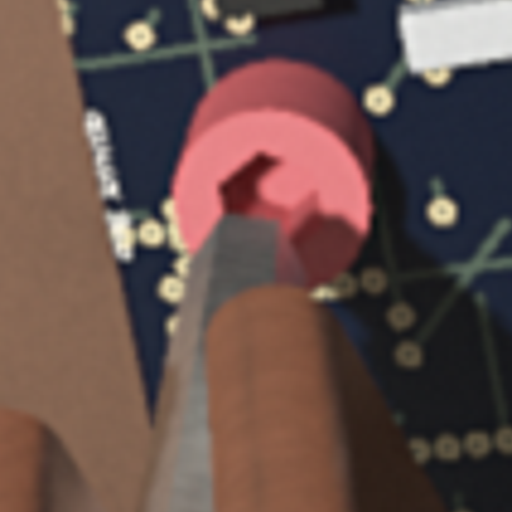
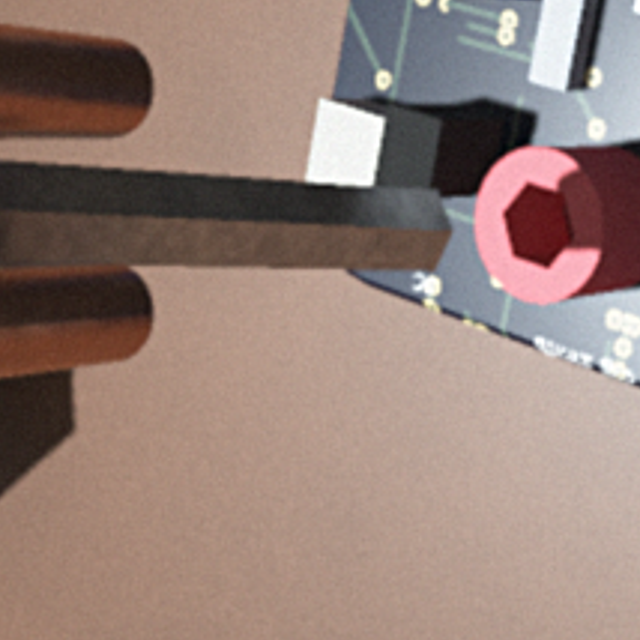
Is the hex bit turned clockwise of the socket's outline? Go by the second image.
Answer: No.
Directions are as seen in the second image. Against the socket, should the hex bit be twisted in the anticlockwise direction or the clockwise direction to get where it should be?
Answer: clockwise
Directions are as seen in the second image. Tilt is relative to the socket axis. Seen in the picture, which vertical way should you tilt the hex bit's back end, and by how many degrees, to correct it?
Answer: Down, 5°
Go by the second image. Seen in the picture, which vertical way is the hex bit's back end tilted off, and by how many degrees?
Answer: Up, 5°
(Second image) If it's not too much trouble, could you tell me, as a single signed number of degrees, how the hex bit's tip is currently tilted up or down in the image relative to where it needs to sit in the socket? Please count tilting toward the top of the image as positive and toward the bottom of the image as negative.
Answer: -5°
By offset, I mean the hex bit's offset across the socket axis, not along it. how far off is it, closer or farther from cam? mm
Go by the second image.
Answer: farther, 1.4 mm
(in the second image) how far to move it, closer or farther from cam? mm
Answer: closer, 1.4 mm
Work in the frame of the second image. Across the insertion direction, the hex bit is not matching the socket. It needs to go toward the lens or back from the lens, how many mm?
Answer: Toward the lens, 1.4 mm.
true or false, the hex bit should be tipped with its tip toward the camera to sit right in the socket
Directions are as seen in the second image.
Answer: false
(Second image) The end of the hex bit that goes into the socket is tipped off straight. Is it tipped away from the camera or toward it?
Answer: toward
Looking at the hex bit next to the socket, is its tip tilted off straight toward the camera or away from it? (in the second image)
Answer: Its tip is tilted off toward the camera.
